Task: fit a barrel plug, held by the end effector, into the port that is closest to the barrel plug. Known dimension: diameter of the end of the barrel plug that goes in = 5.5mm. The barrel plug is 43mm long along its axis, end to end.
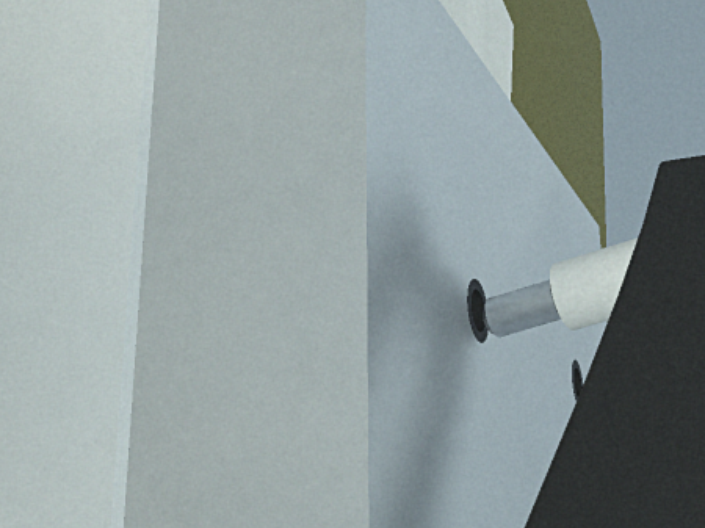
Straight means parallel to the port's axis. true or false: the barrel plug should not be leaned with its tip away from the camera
true
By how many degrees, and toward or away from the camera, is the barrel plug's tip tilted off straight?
5 degrees, away from the camera.
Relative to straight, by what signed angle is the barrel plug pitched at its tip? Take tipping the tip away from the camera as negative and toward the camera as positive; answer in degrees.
-5°
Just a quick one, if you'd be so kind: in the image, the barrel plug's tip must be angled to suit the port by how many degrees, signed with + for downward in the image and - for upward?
-8°
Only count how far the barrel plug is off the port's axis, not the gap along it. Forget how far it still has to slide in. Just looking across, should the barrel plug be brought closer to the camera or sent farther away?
farther away
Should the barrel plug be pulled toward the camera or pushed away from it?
pushed
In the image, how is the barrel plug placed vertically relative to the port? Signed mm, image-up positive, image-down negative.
-1.4 mm
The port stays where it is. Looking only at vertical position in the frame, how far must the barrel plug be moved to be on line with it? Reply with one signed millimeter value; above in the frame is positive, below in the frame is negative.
+1.4 mm
